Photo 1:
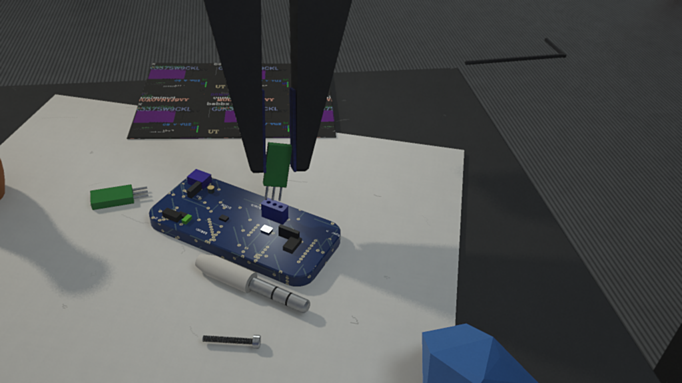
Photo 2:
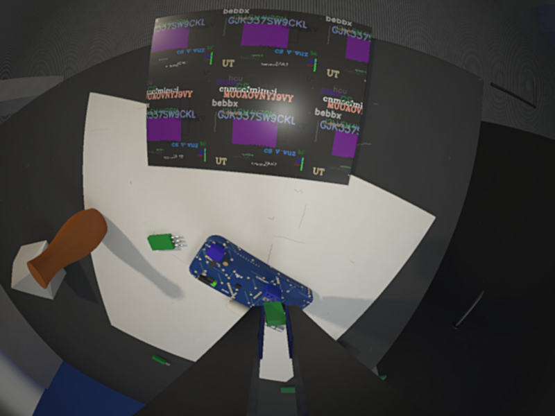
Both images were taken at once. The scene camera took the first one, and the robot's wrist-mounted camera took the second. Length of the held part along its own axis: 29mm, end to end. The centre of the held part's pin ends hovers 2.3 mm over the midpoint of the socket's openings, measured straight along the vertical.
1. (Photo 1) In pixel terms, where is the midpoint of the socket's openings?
(274, 204)
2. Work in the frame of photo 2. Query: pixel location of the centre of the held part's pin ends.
(270, 299)
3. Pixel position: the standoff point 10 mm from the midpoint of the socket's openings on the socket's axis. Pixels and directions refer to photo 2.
(271, 307)
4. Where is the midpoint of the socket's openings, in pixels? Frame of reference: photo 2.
(271, 297)
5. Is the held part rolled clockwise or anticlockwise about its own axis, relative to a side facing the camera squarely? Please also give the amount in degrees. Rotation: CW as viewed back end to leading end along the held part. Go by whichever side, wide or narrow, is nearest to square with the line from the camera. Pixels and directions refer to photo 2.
Unclear from this view: somewhere between 37° clockwise and 6° clockwise. I'd look again from closer, or from another side.
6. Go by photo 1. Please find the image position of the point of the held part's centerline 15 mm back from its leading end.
(276, 171)
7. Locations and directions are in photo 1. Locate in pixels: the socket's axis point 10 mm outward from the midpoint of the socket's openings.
(274, 188)
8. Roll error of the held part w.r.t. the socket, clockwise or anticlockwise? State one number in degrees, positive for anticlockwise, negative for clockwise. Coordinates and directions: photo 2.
37
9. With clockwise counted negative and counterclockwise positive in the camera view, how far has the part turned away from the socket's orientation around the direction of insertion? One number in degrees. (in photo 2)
+37°
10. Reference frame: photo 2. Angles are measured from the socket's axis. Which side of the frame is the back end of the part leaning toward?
Right
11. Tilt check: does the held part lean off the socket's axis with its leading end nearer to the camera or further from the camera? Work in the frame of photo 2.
Further
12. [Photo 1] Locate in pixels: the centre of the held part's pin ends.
(272, 200)
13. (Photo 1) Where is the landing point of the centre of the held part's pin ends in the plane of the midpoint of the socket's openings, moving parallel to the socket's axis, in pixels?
(272, 203)
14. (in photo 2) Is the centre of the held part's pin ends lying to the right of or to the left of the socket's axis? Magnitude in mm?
0.9 mm left
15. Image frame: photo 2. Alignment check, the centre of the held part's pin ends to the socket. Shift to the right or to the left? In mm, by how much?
0.9 mm right
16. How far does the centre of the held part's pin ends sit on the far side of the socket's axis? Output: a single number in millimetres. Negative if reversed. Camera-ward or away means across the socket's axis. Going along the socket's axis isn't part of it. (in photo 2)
-0.6
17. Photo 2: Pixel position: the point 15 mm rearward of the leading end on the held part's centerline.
(273, 310)
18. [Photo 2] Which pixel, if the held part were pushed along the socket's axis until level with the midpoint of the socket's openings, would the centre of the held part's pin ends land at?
(270, 296)
